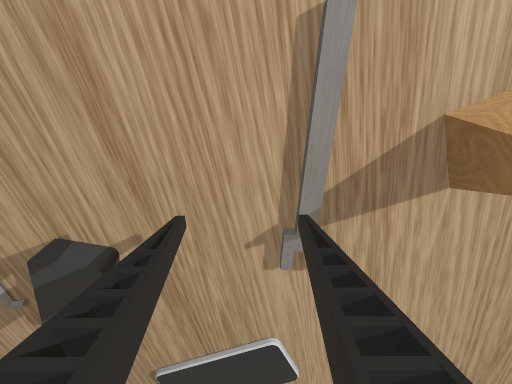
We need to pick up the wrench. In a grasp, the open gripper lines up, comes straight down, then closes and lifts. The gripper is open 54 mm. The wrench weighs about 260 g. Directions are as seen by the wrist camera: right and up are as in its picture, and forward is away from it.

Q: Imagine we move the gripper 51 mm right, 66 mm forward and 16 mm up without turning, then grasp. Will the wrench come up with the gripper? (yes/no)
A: yes

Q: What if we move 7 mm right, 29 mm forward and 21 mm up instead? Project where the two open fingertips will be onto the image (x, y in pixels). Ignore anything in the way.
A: (210, 181) and (301, 180)

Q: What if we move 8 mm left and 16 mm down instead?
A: (168, 254) and (280, 253)

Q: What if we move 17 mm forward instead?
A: (195, 217) and (293, 216)

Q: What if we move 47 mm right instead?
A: (282, 221) and (395, 220)

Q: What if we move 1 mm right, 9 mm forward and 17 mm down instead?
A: (193, 252) and (297, 251)

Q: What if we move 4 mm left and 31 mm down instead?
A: (178, 286) and (290, 286)

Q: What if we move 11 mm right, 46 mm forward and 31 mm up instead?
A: (222, 166) and (303, 165)

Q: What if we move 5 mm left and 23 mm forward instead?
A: (187, 216) and (281, 215)
